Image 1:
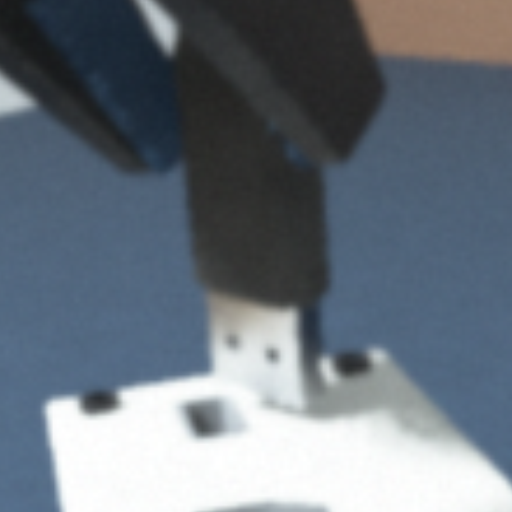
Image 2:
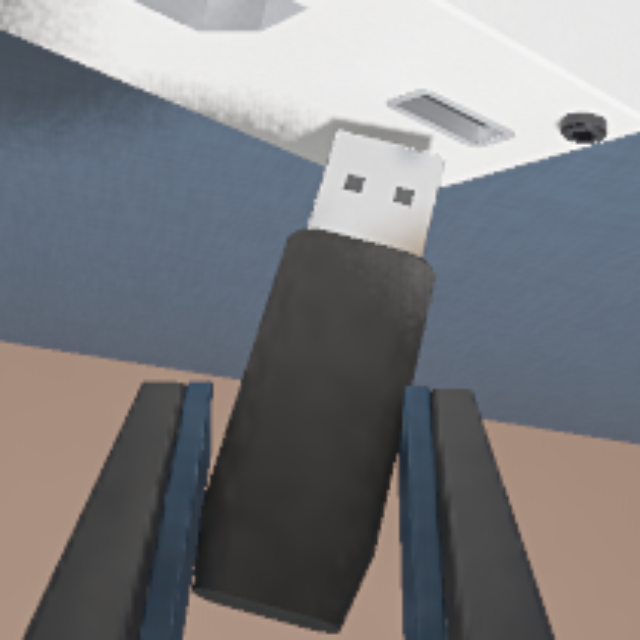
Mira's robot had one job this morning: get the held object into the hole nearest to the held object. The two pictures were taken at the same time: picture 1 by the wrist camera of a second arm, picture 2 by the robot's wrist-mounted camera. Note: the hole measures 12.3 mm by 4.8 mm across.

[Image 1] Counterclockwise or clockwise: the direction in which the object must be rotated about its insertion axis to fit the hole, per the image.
clockwise
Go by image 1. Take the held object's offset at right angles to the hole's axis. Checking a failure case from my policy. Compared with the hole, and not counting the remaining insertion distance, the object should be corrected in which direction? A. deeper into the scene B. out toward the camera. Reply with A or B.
A
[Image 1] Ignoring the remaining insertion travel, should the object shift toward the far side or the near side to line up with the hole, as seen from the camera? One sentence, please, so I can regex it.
It should shift toward the far side.
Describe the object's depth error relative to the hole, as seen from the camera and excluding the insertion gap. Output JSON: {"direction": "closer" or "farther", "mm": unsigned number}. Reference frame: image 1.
{"direction": "closer", "mm": 1.7}
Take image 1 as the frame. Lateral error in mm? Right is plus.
6.7 mm
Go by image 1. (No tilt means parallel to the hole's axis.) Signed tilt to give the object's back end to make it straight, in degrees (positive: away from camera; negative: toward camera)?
+10°
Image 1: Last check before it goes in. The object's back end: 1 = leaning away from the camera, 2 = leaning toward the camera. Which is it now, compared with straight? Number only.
2
